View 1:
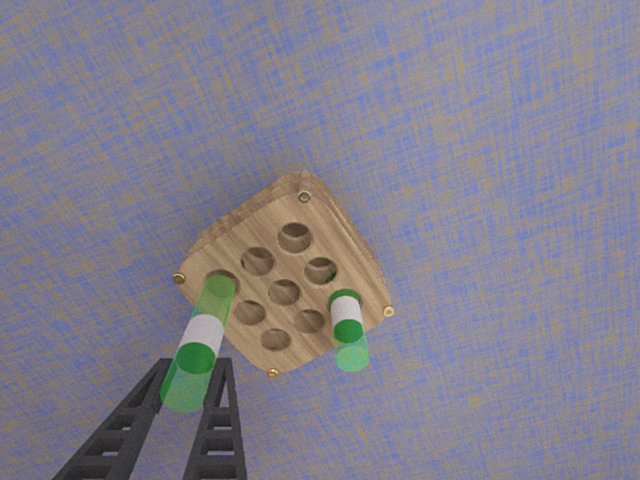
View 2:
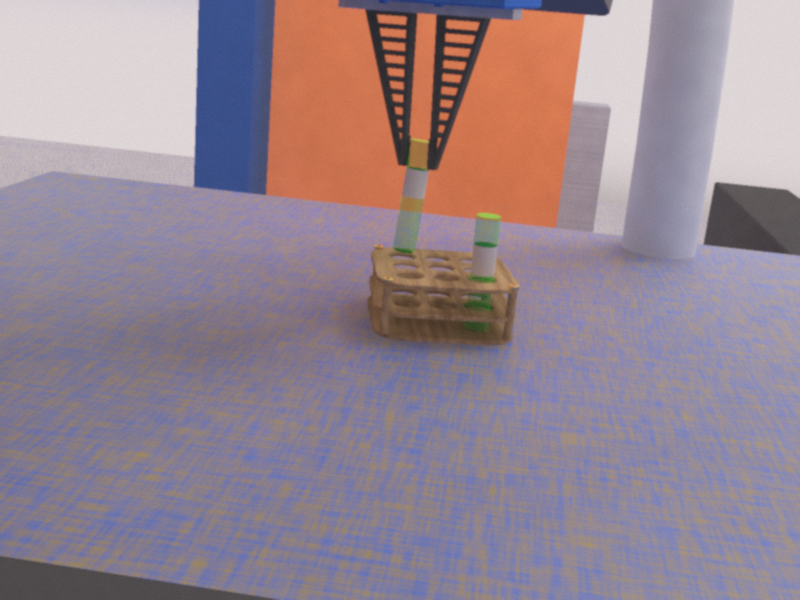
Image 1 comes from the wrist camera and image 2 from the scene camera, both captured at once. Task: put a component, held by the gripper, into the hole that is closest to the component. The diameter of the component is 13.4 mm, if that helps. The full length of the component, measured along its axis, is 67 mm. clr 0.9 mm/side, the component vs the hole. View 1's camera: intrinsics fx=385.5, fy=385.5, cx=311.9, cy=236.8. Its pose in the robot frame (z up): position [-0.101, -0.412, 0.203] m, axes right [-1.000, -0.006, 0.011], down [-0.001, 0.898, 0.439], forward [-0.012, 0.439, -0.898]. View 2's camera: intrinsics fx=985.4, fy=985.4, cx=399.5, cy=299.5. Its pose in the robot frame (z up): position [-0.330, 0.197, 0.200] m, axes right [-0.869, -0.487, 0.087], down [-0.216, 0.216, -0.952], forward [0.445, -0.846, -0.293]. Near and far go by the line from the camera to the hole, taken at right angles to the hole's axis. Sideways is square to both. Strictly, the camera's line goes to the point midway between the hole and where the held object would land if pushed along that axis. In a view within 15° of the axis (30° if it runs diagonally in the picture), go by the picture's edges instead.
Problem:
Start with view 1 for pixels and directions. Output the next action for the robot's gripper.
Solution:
Swing the component's back end 5° to the far side, pivoting on its leading end. Move the component 1.1 mm to the far side. Then slide it straight in.
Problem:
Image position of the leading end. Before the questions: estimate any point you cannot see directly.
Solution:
(220, 286)
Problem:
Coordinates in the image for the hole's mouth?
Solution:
(221, 285)
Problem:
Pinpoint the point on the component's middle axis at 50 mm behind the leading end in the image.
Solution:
(195, 358)
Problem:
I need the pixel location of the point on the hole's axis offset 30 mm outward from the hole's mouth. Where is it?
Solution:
(206, 327)
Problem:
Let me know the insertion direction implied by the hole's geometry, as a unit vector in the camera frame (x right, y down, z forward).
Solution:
[-0.01, -0.44, 0.90]
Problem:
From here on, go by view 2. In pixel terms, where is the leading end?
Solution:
(403, 250)
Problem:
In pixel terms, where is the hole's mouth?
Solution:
(402, 255)
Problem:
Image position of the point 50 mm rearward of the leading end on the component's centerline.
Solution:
(417, 168)
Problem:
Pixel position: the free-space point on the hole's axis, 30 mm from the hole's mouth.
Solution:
(406, 206)
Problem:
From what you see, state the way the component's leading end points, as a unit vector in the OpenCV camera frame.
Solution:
[-0.17, 0.96, 0.24]
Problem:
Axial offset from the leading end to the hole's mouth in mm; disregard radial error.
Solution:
2.9 mm
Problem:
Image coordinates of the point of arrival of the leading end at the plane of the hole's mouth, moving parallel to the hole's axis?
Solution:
(403, 255)
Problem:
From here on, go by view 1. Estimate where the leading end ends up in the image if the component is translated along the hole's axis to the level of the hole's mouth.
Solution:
(221, 283)
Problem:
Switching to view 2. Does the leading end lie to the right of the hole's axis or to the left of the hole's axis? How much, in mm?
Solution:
Right, 0.6 mm
